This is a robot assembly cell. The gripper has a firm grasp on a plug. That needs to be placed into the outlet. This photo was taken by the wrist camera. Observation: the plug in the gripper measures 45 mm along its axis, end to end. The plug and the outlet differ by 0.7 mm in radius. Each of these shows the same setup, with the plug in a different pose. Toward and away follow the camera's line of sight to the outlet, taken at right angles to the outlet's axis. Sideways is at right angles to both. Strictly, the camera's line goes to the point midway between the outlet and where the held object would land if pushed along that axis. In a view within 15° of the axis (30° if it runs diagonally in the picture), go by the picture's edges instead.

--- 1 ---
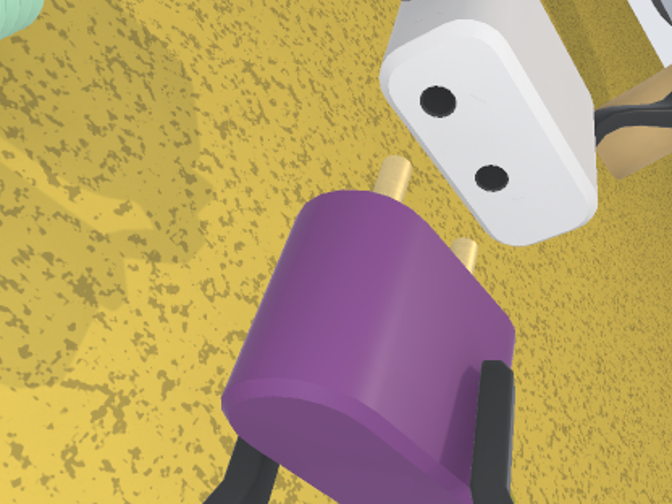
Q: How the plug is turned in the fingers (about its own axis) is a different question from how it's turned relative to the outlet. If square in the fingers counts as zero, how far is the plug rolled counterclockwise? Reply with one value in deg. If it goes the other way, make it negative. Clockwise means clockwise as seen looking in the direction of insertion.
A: 26

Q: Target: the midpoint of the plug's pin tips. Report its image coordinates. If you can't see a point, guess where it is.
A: (433, 206)

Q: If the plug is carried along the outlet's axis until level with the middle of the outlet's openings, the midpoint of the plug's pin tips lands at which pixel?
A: (449, 118)

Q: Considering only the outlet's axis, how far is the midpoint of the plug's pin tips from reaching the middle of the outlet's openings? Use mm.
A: 24 mm

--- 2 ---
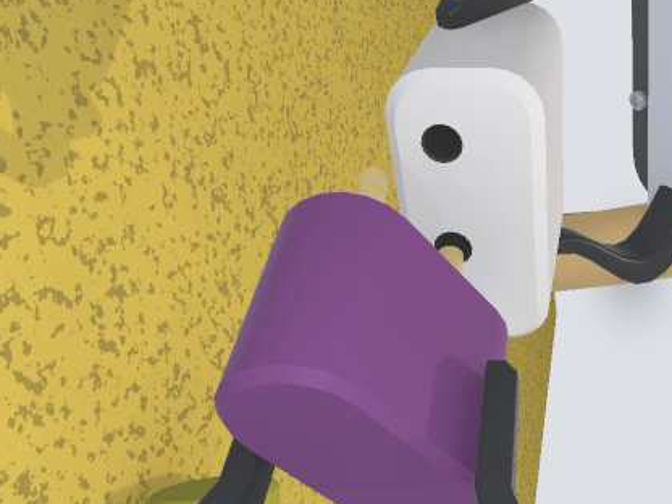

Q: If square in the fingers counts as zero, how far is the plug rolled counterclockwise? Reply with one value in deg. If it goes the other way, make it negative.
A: 30

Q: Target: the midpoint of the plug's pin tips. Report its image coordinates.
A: (415, 216)

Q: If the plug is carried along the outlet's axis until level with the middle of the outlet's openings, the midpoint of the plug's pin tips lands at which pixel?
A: (419, 207)

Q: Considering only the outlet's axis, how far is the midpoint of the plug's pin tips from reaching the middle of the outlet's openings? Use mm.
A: 3 mm

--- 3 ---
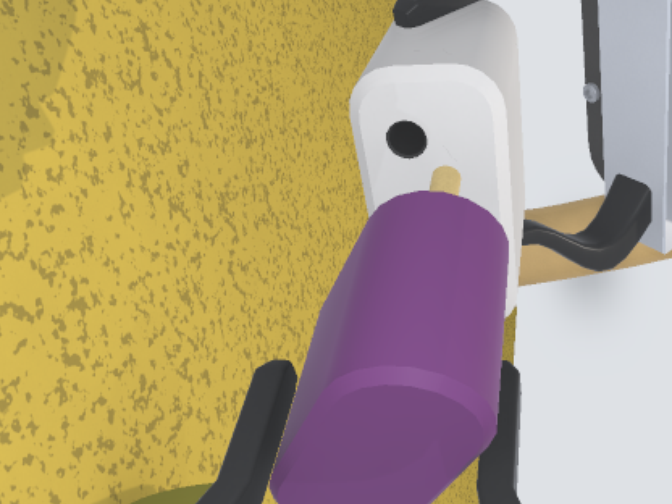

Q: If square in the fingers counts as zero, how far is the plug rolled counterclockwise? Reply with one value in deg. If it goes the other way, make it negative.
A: -31

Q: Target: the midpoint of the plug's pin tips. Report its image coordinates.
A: (422, 216)

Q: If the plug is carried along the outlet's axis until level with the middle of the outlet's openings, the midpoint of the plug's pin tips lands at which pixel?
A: (426, 201)

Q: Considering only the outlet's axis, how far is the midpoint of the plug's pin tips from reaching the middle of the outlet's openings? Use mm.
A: 5 mm

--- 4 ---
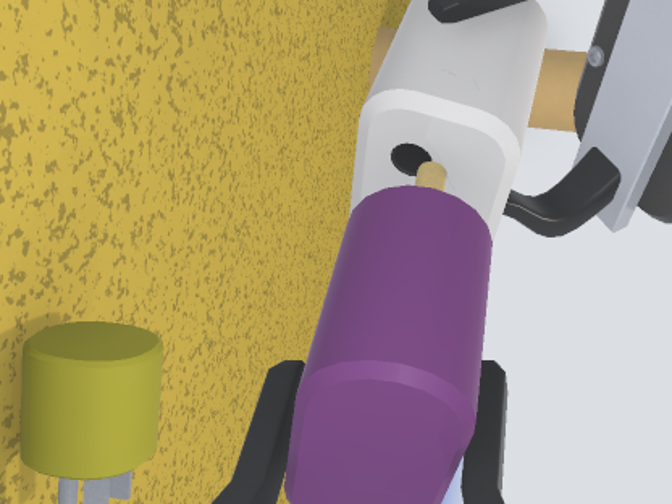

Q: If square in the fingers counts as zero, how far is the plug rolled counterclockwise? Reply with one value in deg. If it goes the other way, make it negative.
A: -19

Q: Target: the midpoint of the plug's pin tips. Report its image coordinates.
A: (420, 216)

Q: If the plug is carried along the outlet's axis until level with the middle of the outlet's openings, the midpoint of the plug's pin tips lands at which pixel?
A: (423, 209)

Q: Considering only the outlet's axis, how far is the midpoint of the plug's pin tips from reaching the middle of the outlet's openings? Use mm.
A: 2 mm

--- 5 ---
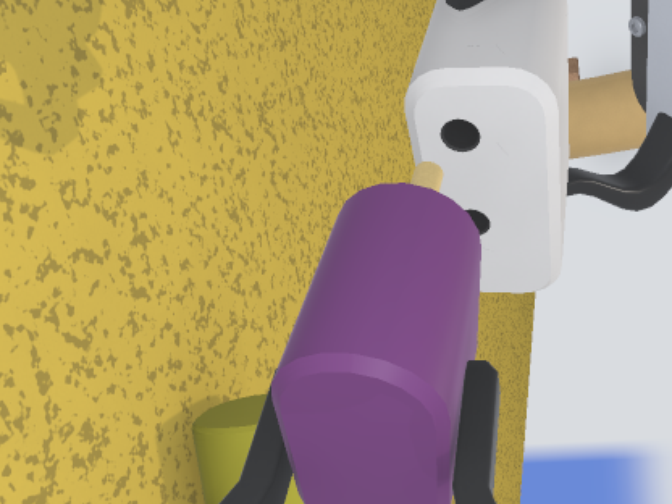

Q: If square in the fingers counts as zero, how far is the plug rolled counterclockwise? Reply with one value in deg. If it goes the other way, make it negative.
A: -7

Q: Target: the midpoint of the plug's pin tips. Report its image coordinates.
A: (430, 219)

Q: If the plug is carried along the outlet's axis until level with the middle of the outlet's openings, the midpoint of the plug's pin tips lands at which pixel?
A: (441, 174)

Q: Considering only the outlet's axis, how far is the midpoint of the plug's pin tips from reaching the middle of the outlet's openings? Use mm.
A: 11 mm

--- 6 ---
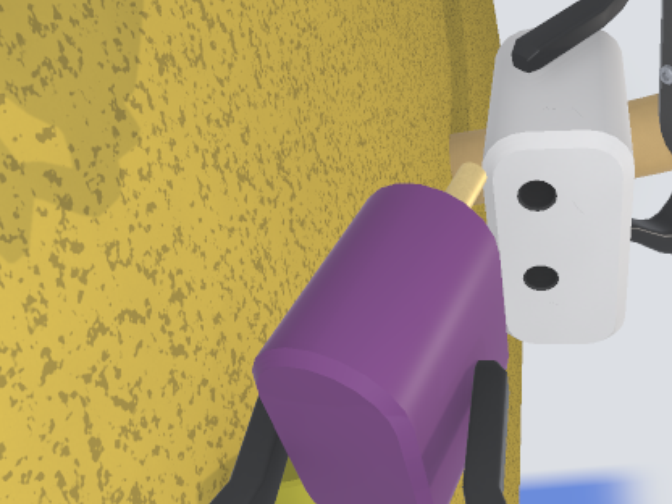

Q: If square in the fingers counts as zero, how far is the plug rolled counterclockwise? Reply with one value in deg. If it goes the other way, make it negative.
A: -1

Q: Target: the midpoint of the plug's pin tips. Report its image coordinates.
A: (479, 220)

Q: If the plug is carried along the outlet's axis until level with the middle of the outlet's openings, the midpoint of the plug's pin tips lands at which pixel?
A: (482, 191)

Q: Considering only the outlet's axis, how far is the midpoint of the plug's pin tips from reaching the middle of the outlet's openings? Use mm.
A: 7 mm
